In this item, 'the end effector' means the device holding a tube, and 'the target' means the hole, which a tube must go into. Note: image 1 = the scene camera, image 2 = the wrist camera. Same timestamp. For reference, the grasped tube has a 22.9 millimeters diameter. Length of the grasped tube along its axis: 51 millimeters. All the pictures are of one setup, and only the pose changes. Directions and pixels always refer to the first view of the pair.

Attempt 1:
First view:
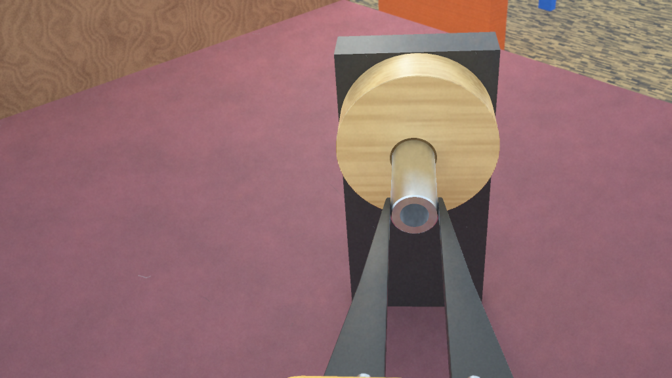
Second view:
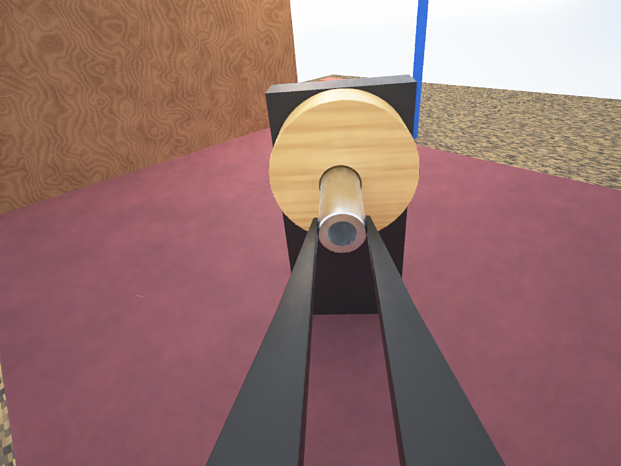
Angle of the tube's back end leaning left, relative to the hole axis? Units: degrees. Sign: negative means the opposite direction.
0

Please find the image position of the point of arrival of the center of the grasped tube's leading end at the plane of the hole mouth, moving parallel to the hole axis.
(413, 158)

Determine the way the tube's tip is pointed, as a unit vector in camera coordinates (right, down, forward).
[0.08, -0.56, 0.82]

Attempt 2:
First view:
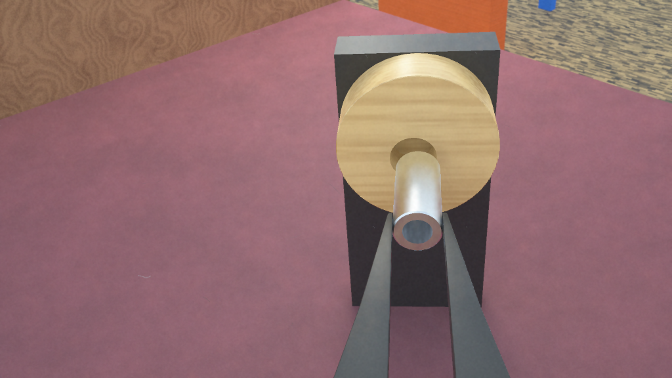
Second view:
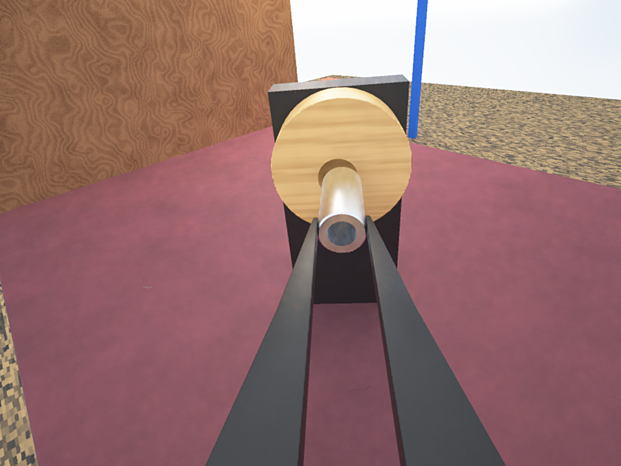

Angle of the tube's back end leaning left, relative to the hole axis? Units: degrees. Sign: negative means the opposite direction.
1

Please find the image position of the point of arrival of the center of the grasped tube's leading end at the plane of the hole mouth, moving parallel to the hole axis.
(417, 154)

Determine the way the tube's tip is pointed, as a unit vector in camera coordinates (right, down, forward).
[0.10, -0.57, 0.82]

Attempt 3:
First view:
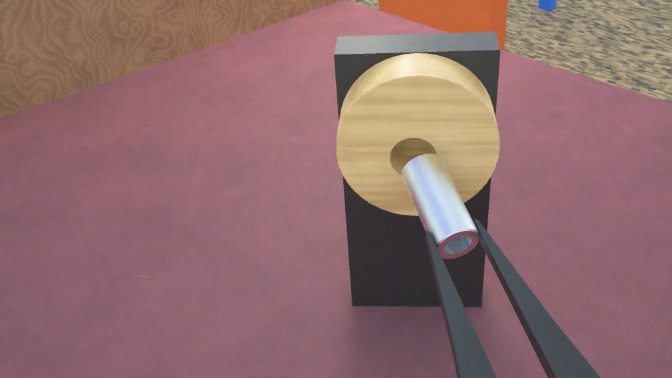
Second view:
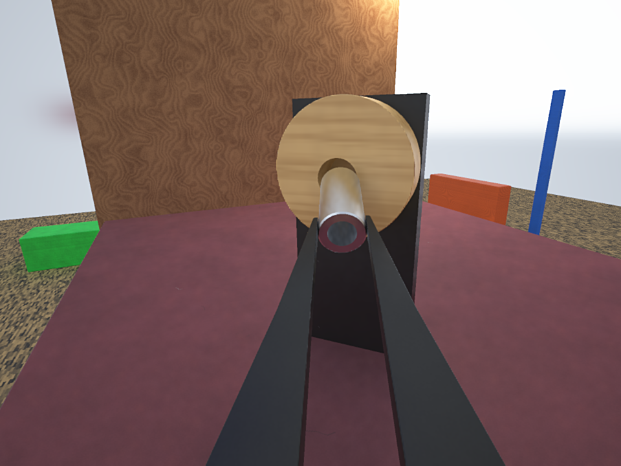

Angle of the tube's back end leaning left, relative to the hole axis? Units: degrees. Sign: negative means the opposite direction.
-18

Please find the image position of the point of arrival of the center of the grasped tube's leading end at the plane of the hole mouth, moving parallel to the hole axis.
(421, 162)

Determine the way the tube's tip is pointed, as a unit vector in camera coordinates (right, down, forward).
[-0.26, -0.73, 0.63]
